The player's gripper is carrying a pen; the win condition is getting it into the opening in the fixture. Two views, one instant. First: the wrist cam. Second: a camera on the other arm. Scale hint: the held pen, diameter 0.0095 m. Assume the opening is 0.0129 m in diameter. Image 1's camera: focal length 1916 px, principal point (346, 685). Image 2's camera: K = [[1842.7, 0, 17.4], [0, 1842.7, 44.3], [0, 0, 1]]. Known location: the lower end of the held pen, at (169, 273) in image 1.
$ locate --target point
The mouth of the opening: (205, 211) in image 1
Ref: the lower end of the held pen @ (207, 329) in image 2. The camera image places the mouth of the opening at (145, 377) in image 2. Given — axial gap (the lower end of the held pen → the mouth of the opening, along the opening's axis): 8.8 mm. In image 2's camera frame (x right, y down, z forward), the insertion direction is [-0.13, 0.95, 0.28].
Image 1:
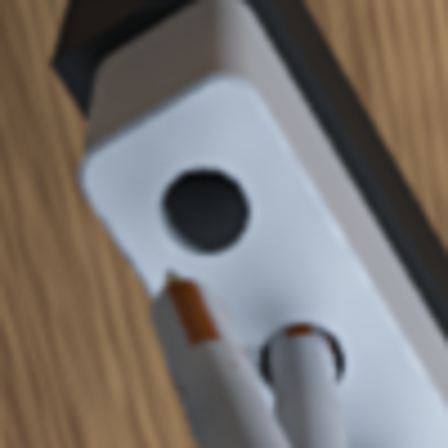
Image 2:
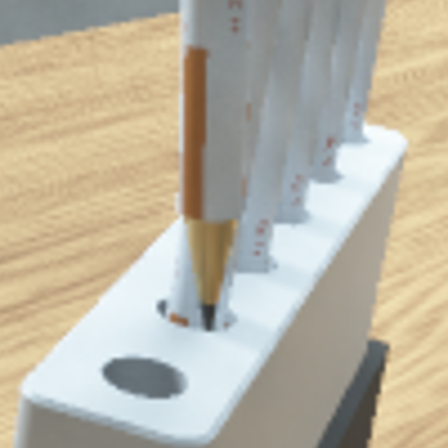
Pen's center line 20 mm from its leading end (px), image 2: (211, 196)
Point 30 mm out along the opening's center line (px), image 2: (176, 185)
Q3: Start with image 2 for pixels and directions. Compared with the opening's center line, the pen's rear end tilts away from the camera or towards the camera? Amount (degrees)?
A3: 4° away
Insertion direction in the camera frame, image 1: [-0.06, -0.53, 0.85]
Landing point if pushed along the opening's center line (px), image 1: (170, 252)
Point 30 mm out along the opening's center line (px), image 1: (204, 286)
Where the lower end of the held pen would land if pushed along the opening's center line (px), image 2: (198, 384)
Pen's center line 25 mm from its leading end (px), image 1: (193, 331)
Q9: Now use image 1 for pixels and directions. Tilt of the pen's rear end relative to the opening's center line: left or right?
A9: Right
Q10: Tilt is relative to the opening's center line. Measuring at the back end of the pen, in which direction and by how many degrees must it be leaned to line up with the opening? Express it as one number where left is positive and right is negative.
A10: +8°
